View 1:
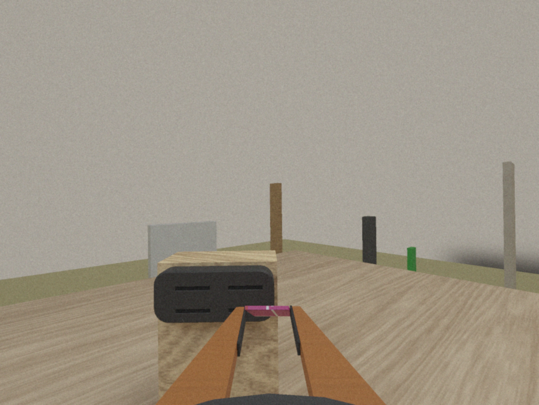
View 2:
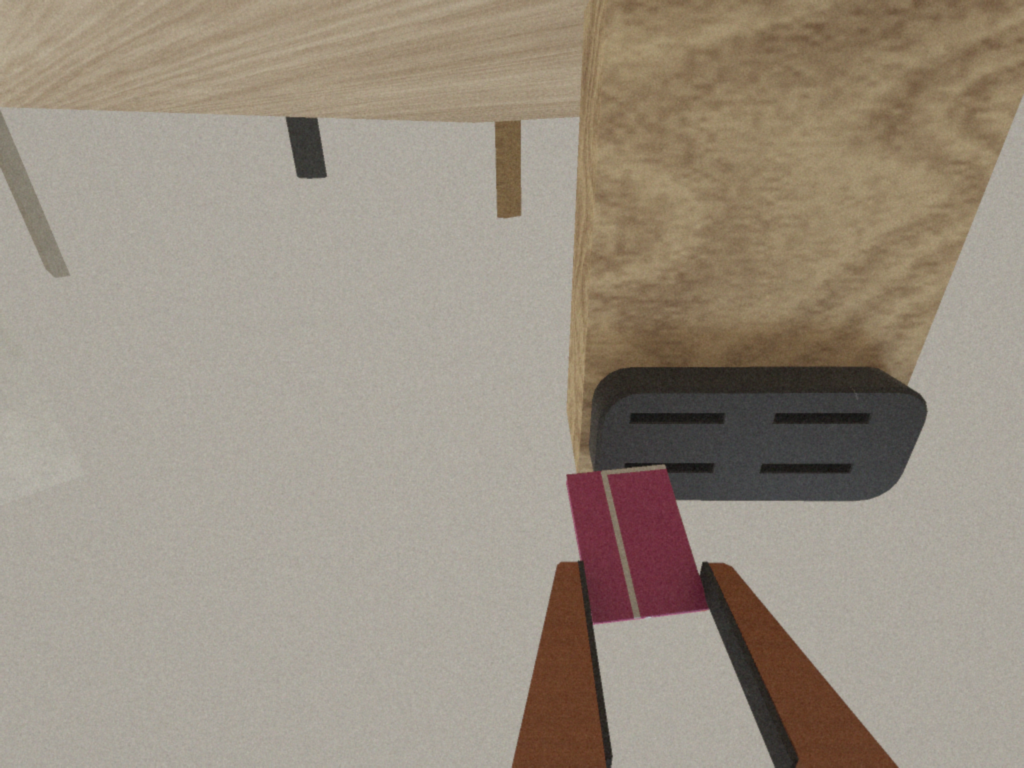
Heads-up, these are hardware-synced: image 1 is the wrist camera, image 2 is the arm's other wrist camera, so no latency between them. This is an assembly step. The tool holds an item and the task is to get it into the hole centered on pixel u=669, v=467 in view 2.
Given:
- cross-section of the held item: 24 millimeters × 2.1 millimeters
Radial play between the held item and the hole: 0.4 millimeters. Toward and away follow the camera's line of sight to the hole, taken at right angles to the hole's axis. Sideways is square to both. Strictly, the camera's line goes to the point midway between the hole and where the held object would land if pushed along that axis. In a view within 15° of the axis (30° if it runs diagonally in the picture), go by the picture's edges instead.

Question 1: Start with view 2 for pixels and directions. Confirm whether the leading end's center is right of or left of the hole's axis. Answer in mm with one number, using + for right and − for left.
-13.2
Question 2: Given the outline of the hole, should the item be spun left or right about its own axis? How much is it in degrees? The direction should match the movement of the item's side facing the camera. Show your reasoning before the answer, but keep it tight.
Across its leading end, its midline runs from (565, 475) to (663, 465)
Matched to the hole, that would run from (565, 475) to (663, 465)
So it's rolled about 0°
Answer: 0°
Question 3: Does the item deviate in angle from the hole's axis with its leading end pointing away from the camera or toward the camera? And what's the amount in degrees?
30° toward
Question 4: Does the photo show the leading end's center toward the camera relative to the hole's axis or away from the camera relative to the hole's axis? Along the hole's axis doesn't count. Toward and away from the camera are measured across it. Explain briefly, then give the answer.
View 2: leading end at (614, 470), hole at (669, 467)
View 1: leading end at (273, 314), hole at (245, 287)
Let g be the gap along the axis, d the offset away from view 2's camera, and s the offset to the right in view 2
s ≈ -13.2 mm
In view 2 it looks -3.8 mm out along the axis: 0.64 g + 0.77 d + 0.06 s = -3.8
In view 1 it looks 11.9 mm out along the axis: 0.33 g - 0.75 d + 0.58 s = 11.9
Solving: g = 17.4 mm, d = -18.4 mm
Answer: Toward
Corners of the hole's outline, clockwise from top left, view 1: (228, 286), (262, 285), (262, 289), (228, 290)
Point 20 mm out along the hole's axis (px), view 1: (242, 298)
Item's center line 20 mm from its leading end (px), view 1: (269, 310)
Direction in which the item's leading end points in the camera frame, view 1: [0.12, 0.50, 0.86]
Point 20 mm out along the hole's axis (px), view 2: (691, 517)
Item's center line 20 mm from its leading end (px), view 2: (636, 556)
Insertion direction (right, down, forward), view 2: [0.02, -0.44, 0.90]
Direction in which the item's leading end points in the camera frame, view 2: [-0.11, -0.83, 0.55]
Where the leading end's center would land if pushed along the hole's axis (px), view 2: (603, 431)
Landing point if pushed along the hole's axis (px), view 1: (272, 304)
